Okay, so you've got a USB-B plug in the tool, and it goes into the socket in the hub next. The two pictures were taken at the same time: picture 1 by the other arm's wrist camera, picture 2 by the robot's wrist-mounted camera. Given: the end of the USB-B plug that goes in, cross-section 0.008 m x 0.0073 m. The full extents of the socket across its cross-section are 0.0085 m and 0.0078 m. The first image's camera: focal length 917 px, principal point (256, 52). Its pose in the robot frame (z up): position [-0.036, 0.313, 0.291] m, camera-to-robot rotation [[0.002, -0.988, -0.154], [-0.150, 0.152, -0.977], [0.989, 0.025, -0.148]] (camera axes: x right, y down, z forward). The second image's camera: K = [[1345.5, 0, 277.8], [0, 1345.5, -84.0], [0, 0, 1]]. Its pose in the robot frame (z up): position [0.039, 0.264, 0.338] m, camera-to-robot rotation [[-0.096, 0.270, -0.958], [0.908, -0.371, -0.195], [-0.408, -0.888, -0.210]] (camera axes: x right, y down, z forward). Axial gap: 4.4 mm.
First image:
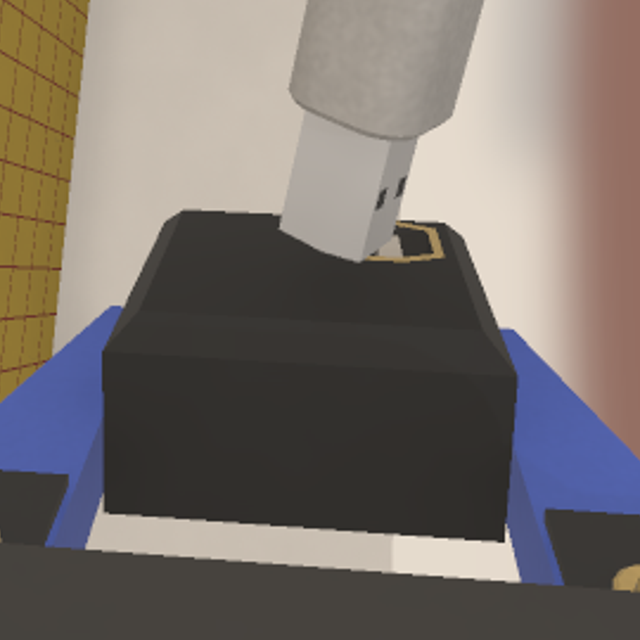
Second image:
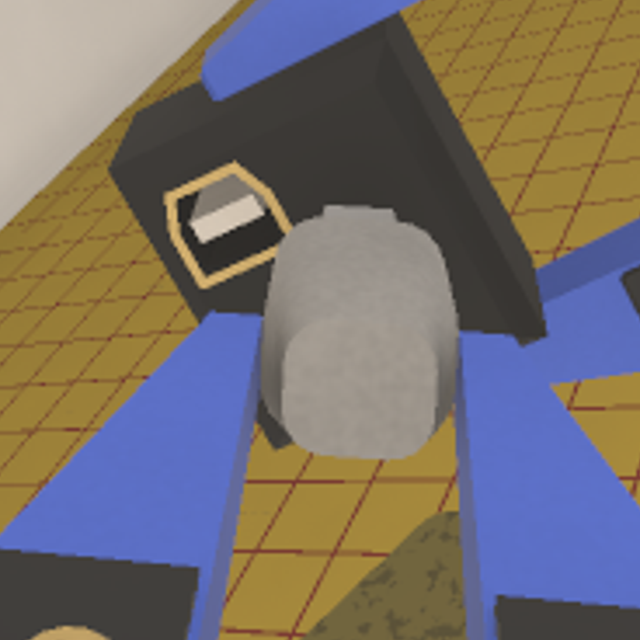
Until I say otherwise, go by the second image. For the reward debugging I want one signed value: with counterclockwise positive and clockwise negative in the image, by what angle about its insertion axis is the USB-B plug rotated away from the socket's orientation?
-30°

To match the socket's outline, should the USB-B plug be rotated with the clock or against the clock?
against

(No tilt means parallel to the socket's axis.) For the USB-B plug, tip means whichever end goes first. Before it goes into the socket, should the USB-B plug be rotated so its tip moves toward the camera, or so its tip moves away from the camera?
It should be rotated so its tip moves toward the camera.

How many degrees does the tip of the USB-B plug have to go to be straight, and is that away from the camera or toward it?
12°, toward the camera

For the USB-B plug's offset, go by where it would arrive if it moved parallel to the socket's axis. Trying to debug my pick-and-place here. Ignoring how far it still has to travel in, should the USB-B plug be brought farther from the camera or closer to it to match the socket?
Farther

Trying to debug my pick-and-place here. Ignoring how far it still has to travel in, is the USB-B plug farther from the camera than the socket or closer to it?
Closer
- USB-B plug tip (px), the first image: (338, 234)
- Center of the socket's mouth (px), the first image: (390, 240)
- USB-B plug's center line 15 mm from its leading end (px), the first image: (378, 72)
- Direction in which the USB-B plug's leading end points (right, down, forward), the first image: [-0.19, 0.93, 0.31]
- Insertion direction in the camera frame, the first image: [-0.03, 0.98, 0.18]
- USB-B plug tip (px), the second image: (357, 249)
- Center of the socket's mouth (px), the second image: (225, 222)
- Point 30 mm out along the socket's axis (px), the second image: (169, 428)
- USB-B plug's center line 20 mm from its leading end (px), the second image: (358, 328)
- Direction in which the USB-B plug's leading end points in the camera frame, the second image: [0.05, -0.03, 1.00]
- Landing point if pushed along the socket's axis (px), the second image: (358, 225)
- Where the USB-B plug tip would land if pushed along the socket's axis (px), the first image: (336, 282)
